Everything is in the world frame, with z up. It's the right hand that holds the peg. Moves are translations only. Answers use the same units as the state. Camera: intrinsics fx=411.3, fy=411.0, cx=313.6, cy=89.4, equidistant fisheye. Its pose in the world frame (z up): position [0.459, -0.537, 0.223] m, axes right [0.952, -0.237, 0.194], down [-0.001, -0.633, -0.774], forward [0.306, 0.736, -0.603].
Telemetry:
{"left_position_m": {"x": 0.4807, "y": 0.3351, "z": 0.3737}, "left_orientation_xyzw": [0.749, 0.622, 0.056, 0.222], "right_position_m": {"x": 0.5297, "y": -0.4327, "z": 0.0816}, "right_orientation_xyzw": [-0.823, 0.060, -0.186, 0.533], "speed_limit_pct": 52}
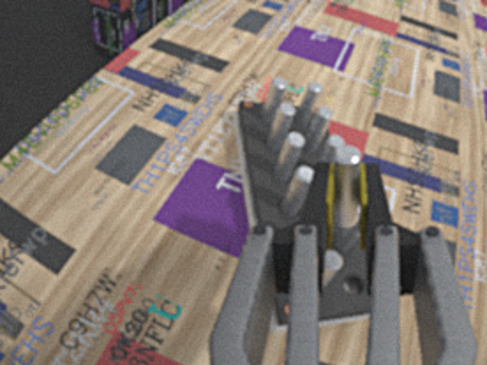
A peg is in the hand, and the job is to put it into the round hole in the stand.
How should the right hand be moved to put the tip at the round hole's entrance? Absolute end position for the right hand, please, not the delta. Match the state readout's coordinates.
{"x": 0.5423, "y": -0.4490, "z": 0.0361}

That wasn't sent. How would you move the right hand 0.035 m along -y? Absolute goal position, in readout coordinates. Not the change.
{"x": 0.5297, "y": -0.4677, "z": 0.0816}
